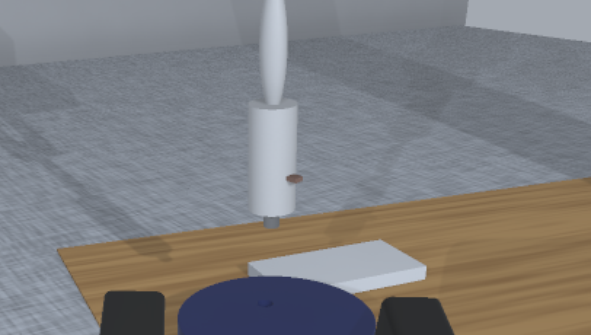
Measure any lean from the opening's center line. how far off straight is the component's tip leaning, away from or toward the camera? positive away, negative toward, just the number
+2°

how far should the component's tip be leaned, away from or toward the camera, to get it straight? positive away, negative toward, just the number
-2°

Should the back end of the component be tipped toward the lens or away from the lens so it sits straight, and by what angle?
Away from the lens, 2°

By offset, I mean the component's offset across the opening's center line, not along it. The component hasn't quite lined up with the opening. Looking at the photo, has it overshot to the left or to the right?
It has overshot to the right.
